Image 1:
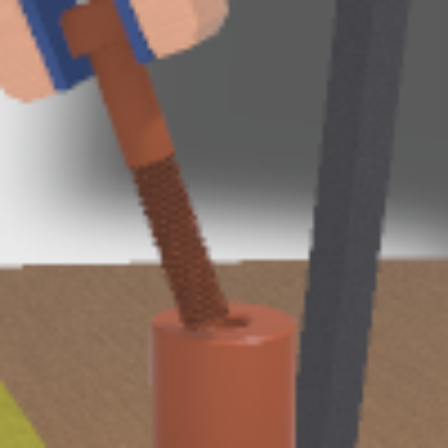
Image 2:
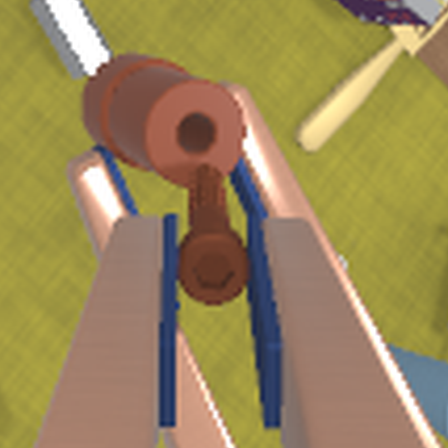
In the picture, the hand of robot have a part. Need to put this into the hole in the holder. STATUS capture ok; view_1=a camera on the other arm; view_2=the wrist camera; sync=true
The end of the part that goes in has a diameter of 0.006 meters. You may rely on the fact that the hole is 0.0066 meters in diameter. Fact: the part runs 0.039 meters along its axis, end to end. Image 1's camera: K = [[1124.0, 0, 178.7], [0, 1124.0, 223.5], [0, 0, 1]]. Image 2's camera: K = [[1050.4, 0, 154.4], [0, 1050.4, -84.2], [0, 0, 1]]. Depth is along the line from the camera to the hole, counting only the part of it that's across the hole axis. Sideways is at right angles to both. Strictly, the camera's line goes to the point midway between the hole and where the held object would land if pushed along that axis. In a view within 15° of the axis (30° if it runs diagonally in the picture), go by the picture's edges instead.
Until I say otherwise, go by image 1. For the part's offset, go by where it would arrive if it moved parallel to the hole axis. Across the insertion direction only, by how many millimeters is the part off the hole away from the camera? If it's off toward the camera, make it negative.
-7 mm
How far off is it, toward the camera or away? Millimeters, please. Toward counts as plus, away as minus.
+7 mm
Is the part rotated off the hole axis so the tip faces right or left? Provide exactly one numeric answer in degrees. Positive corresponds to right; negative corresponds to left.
19
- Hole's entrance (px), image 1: [223, 320]
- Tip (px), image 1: [206, 321]
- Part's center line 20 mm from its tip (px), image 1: [151, 160]
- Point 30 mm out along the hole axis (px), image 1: [224, 75]
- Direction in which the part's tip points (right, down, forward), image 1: [0.32, 0.94, 0.14]
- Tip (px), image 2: [206, 180]
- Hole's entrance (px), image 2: [196, 134]
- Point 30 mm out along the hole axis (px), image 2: [266, 165]
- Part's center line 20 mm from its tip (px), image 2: [209, 221]
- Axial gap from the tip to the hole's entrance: 2 mm
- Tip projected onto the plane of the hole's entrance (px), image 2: [202, 178]
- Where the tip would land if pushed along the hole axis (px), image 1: [206, 336]
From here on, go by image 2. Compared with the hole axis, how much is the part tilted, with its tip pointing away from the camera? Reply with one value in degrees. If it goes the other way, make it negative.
13
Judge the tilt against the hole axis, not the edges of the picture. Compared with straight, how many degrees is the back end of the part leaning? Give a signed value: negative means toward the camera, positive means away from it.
-13°
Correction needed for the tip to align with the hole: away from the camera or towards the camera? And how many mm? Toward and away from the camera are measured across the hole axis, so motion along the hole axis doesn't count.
4 mm towards
